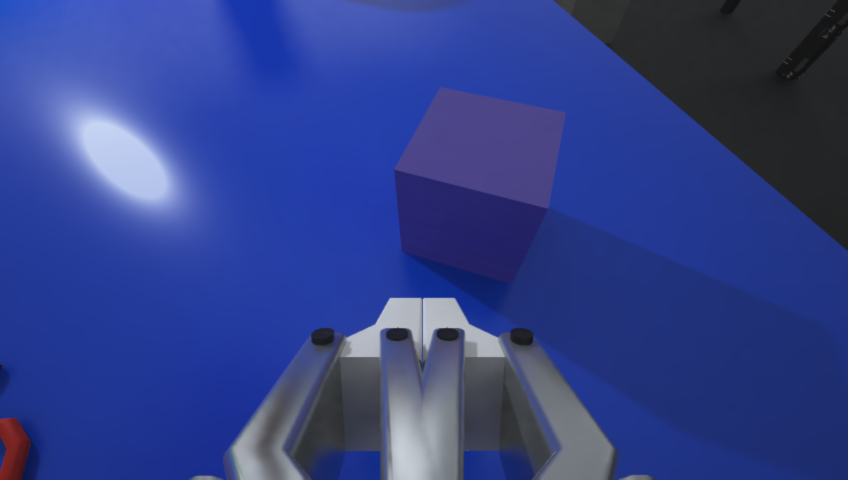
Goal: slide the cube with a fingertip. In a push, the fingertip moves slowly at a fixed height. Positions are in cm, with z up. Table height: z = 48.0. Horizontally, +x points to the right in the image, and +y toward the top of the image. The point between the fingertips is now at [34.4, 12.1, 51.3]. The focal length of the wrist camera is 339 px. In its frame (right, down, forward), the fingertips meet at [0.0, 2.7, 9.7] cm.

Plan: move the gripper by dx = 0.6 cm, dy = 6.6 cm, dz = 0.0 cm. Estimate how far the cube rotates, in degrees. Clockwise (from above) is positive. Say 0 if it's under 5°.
27

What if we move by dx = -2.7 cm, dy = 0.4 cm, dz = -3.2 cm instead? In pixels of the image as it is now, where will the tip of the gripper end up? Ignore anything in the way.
[348, 351]

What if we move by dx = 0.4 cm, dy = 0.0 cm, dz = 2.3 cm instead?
[441, 301]

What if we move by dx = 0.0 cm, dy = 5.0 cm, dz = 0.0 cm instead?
[422, 200]

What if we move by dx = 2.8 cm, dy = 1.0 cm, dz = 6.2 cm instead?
[606, 132]
